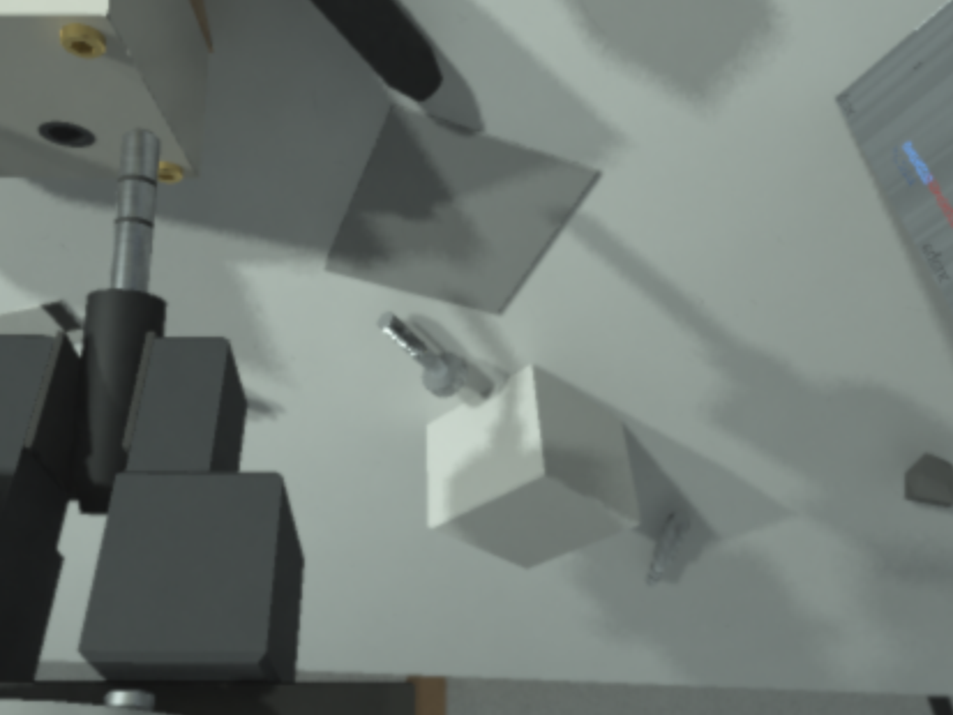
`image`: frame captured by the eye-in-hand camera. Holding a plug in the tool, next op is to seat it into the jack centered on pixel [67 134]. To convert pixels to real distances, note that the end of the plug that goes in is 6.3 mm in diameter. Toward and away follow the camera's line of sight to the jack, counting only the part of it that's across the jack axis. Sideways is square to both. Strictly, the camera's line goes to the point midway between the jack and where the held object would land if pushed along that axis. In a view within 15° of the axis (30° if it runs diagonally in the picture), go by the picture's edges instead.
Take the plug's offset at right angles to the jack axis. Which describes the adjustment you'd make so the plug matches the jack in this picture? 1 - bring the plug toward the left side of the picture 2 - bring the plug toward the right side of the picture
1
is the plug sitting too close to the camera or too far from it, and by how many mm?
too close to the camera, 18.7 mm
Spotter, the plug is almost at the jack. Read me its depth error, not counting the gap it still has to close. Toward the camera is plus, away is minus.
+18.7 mm
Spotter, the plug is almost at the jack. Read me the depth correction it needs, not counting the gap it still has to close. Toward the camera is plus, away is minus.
-18.7 mm
